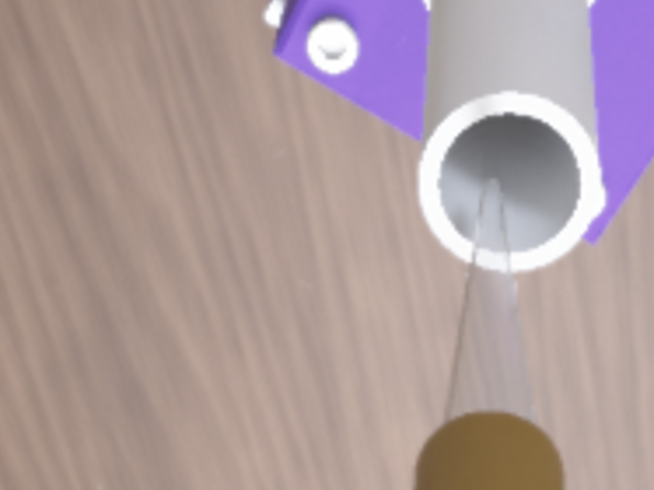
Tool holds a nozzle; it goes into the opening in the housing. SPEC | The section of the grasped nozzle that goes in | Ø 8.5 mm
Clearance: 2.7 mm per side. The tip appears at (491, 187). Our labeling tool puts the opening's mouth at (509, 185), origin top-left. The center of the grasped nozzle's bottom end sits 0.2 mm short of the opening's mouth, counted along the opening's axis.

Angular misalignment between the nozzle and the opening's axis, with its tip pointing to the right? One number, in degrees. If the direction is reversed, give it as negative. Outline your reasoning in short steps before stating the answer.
Tip at (491, 187)
30 mm back along its center line: (490, 345)
If it were straight, that would be at (489, 364)
The difference has a component of 0.7 px to the right
At about 11.71 px/mm, that's 0.7 / 11.71 = 0.1 mm
Its back end leans asin(0.1 / 30) = 0° that way
=> 0
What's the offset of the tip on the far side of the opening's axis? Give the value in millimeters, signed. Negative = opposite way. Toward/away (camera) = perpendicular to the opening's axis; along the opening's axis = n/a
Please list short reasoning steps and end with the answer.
Tip at (491, 187), opening at (509, 185)
Gap along the axis ≈ 0.2 mm
Pushed straight in, it lands at (491, 186)
Its miss has a component of 0.7 px further from the camera
Scale that way ≈ 10.21 px/mm
Offset = 0.7 / 10.21 = 0.1 mm
=> +0.1
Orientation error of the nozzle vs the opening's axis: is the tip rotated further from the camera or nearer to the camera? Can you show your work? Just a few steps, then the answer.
Tip at (491, 187)
30 mm back along its center line: (490, 345)
If it were straight, that would be at (489, 364)
The difference has a component of 19.3 px nearer to the camera
At about 10.61 px/mm, that's 19.3 / 10.61 = 1.8 mm
Its back end leans asin(1.8 / 30) = 3° that way, so its tip points further from the camera
=> Further
